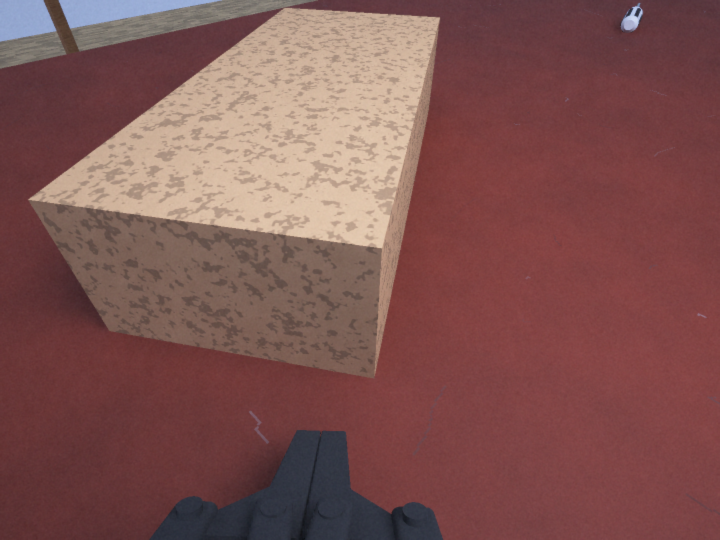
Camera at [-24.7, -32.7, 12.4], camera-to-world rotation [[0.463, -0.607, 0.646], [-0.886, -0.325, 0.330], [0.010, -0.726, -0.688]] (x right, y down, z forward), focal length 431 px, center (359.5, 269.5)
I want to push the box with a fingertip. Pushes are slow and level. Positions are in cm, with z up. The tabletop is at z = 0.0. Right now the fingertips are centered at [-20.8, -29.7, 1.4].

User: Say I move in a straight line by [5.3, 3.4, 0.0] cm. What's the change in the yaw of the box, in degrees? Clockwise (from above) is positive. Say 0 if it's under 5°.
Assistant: 0

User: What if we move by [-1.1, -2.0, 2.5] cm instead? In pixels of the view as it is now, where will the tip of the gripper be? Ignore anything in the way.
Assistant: [374, 490]
